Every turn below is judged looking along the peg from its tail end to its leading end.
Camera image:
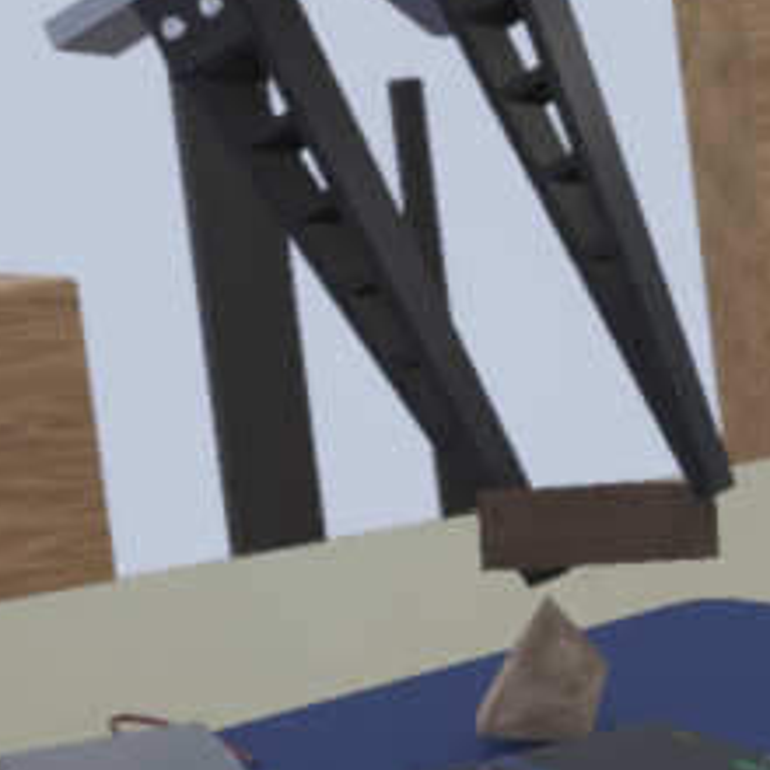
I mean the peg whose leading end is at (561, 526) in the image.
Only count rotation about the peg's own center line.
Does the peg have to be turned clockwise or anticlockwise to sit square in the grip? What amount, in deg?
23 degrees clockwise
